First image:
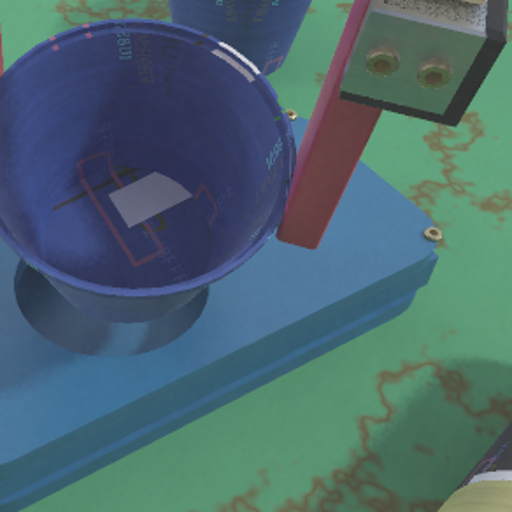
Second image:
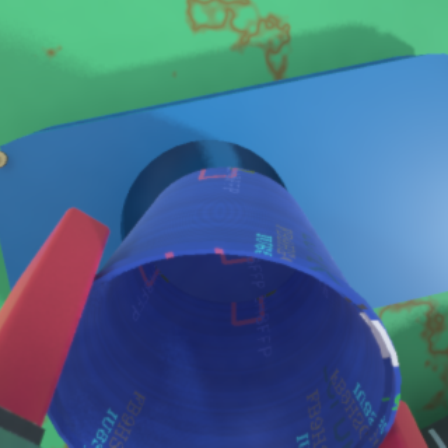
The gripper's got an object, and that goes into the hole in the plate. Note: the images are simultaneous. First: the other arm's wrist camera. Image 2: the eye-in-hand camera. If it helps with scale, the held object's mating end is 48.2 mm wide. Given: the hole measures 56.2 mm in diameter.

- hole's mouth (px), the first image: (111, 278)
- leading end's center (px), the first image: (127, 241)
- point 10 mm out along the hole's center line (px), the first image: (111, 254)
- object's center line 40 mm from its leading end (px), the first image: (132, 166)
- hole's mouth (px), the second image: (208, 226)
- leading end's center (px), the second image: (226, 238)
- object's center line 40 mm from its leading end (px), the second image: (220, 359)
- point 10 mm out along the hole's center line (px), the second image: (209, 237)
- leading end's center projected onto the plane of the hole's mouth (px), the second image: (223, 224)
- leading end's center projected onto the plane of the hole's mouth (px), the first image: (127, 273)

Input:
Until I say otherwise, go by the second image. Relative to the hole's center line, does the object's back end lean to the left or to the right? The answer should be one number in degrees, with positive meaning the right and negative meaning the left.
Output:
-7

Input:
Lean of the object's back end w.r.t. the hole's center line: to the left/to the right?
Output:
left

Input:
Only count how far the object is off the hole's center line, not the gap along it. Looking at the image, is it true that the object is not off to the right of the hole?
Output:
No

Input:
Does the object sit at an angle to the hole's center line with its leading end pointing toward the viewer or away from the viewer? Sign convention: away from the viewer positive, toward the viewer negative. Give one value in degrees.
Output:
-18
